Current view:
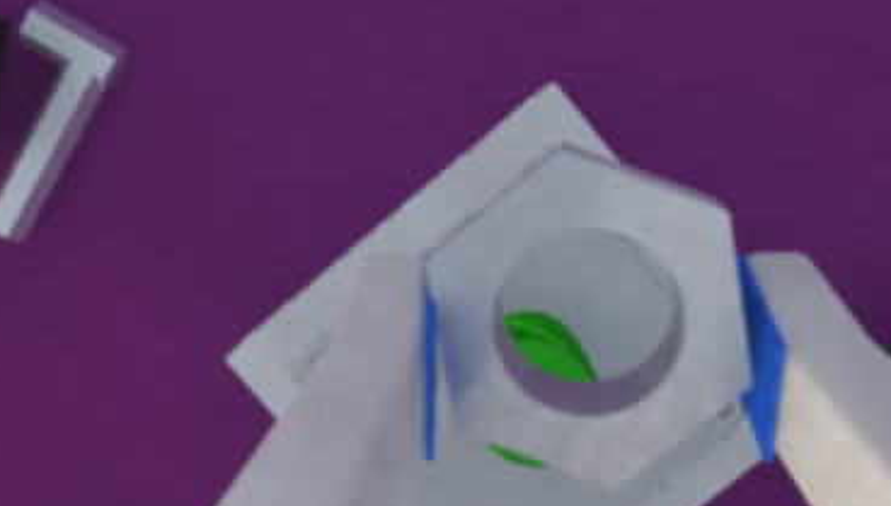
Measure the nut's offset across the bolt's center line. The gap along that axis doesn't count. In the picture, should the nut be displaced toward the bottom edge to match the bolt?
Yes
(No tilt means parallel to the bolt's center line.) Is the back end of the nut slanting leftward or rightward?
It slants leftward.
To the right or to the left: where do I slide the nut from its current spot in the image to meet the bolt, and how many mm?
To the left, 3.3 mm
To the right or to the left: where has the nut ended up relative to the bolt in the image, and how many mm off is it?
To the right, 3.3 mm
